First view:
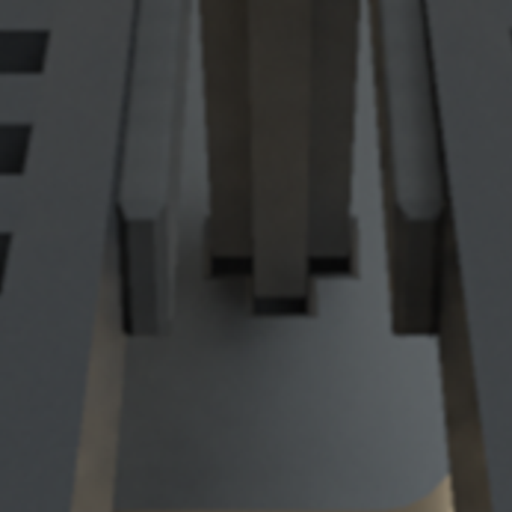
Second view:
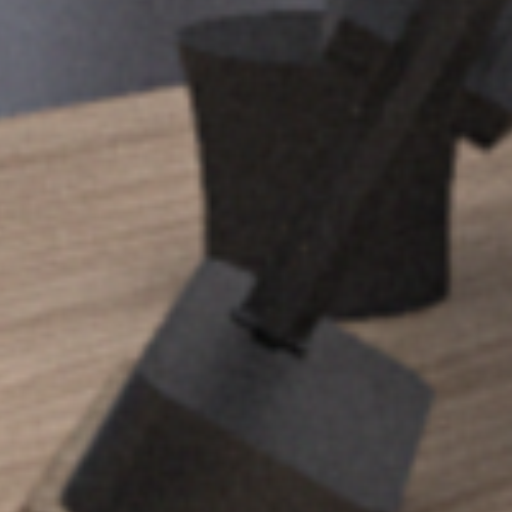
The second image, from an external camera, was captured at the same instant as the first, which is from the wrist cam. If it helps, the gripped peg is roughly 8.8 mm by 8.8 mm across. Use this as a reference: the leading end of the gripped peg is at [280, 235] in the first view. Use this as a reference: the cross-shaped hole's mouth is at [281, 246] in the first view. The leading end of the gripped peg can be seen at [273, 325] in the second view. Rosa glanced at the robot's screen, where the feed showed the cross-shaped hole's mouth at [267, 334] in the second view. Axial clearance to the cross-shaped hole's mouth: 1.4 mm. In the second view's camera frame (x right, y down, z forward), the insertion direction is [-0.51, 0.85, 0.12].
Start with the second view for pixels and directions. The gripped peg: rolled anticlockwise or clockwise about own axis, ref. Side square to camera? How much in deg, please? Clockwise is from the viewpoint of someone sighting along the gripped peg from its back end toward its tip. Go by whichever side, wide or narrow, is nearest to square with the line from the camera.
Can't tell exactly from this view: somewhere between 13 degrees clockwise and 19 degrees anticlockwise. I'd look again from closer, or from another side.
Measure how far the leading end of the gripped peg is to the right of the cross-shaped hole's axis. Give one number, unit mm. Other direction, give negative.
+0.1
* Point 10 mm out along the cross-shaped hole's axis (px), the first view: [280, 167]
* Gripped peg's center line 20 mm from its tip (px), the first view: [279, 63]
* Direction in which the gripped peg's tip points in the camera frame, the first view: [0.02, 0.65, 0.76]
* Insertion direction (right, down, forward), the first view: [0.02, 0.65, 0.76]
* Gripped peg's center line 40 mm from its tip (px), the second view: [446, 32]
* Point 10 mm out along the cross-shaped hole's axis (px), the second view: [309, 262]
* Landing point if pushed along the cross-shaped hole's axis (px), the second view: [267, 335]
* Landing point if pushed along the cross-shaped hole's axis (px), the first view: [280, 245]
